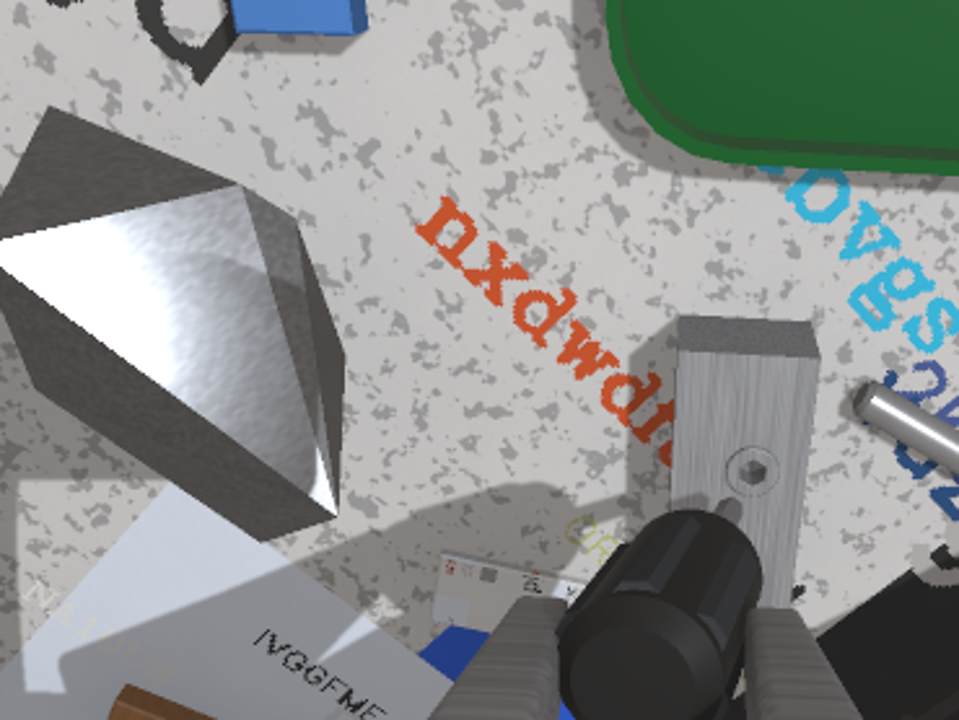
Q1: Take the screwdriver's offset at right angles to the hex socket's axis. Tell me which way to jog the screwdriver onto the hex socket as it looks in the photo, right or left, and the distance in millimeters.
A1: Right, 4.8 millimeters

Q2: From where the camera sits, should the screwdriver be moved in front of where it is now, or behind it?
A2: in front

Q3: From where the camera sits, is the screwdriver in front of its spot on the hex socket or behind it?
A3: behind

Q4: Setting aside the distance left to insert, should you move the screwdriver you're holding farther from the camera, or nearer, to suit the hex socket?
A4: Nearer

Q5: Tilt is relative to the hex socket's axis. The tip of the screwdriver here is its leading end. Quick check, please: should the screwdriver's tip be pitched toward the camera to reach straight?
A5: Yes

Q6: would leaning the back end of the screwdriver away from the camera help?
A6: yes

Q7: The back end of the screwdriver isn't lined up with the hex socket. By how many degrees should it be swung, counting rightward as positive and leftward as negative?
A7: +10°

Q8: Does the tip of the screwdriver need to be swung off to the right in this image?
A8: No.

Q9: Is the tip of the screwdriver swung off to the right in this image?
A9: Yes.
